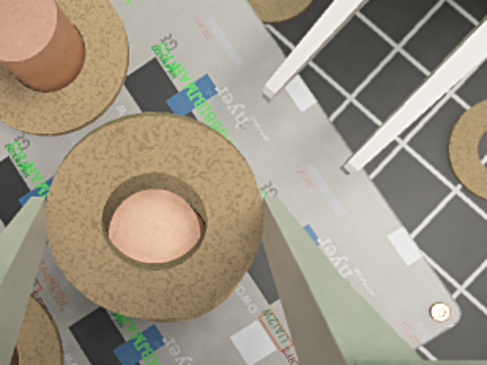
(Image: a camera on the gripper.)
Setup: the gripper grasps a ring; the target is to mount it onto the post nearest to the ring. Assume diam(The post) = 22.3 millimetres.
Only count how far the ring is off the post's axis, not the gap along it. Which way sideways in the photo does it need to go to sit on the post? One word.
left

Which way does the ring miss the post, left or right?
right

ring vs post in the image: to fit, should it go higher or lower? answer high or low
low

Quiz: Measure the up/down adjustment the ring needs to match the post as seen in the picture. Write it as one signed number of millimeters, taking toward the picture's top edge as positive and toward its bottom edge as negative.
-4 mm

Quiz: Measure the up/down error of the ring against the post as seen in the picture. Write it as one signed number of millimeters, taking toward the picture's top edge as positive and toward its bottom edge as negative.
+4 mm

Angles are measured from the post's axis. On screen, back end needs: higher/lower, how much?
Higher, 24°
